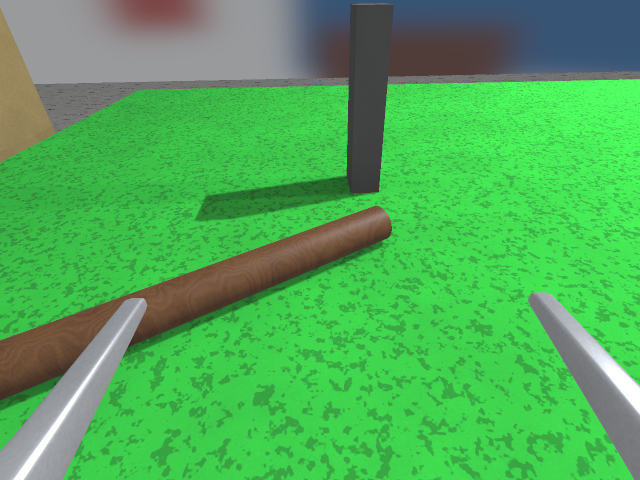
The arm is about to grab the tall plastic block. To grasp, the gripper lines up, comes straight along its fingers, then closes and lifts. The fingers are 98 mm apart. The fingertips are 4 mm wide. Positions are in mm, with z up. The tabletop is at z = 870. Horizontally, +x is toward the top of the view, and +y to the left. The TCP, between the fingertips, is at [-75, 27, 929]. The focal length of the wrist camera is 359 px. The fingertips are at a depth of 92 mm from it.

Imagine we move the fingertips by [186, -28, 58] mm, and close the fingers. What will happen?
It's held firmly, and lifts cleanly.

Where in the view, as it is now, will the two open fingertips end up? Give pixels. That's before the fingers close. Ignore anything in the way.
[290, 7] and [456, 3]
